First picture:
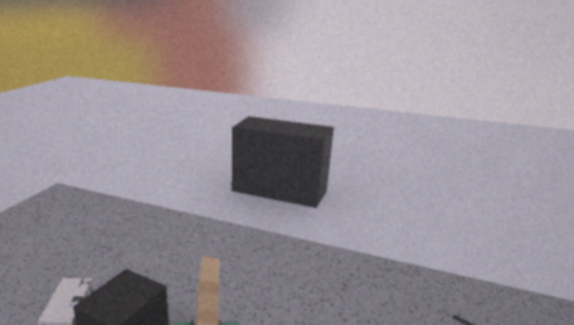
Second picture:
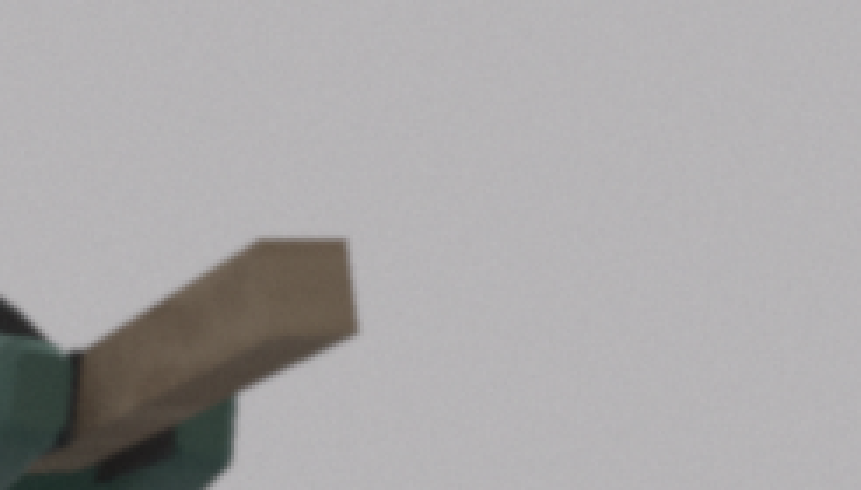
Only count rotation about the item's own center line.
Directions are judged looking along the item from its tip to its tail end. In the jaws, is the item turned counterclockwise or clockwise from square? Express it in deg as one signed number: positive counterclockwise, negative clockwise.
11
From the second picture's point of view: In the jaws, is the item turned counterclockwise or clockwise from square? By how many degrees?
counterclockwise, 11°
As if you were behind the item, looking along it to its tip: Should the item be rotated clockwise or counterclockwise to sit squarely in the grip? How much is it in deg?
counterclockwise, 11°
